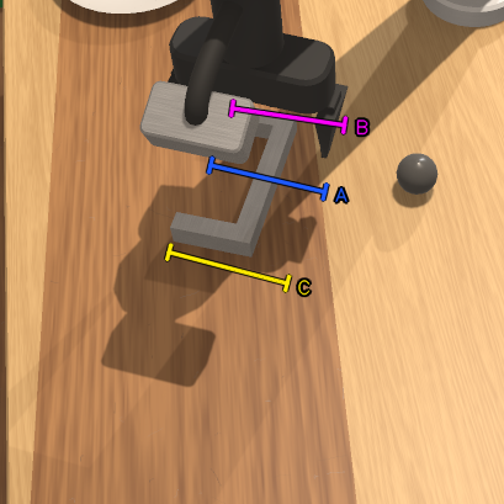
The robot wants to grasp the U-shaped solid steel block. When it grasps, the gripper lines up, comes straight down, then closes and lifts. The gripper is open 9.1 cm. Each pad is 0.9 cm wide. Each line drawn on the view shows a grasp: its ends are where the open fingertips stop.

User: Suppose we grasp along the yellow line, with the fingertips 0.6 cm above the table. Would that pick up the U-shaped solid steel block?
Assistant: No
